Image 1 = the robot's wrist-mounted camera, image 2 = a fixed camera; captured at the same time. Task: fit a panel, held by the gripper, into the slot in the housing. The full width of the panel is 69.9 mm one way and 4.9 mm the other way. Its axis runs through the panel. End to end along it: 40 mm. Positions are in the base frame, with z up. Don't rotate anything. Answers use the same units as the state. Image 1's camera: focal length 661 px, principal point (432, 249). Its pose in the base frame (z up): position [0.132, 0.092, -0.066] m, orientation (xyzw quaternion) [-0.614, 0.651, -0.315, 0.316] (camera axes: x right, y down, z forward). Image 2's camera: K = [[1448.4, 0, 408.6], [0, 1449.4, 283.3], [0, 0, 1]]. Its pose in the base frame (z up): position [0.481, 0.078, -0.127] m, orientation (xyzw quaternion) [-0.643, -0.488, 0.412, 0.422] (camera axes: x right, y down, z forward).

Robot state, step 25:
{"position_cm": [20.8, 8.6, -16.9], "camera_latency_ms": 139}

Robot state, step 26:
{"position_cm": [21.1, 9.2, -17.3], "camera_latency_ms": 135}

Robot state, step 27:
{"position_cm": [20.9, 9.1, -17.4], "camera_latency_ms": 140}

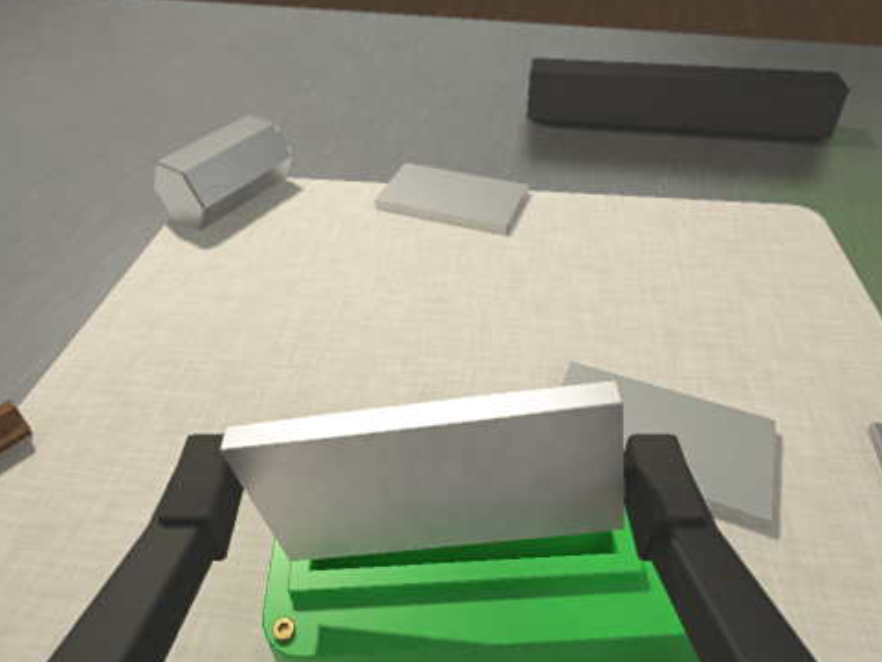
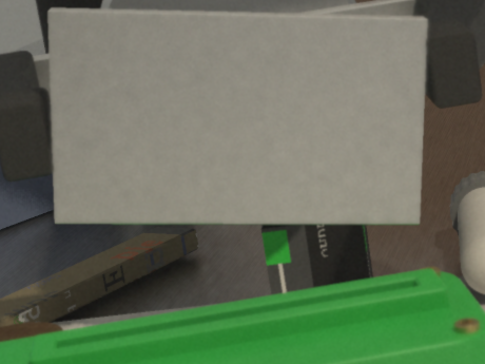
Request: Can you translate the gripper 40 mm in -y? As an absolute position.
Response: [20.9, 5.1, -17.4]
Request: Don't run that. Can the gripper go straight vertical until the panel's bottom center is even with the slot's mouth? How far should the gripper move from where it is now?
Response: [0.0, 0.0, -1.6]
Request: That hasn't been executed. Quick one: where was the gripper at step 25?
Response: [20.8, 8.6, -16.9]
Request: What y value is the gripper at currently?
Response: 9.1 cm
